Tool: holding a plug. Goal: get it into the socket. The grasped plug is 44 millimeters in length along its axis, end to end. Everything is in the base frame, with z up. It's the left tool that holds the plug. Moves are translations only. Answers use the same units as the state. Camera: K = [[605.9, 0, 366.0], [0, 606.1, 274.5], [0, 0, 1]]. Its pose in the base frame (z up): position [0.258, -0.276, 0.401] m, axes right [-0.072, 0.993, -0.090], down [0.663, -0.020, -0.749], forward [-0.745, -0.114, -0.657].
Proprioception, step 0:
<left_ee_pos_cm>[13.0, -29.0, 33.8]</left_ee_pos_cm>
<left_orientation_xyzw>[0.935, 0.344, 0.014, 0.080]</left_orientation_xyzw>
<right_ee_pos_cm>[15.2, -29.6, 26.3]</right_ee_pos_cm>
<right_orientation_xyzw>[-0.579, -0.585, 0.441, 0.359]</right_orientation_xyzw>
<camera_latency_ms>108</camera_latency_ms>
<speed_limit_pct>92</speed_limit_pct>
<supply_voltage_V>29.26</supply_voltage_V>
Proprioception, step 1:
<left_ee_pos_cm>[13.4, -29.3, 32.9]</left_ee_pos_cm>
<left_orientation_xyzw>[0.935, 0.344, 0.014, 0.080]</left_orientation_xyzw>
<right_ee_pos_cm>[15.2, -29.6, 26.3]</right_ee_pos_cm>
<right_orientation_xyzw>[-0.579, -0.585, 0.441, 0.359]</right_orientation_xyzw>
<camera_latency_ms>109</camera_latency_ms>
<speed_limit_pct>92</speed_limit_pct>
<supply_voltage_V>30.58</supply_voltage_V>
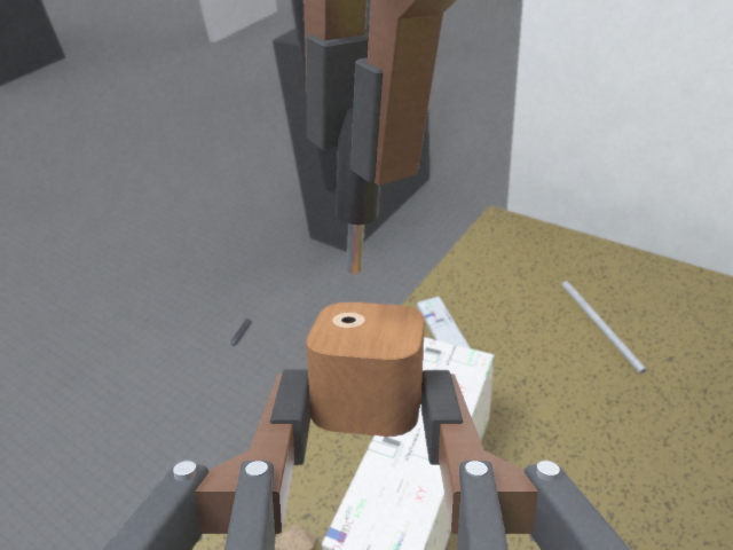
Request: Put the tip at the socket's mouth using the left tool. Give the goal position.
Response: [13.8, -29.6, 31.5]
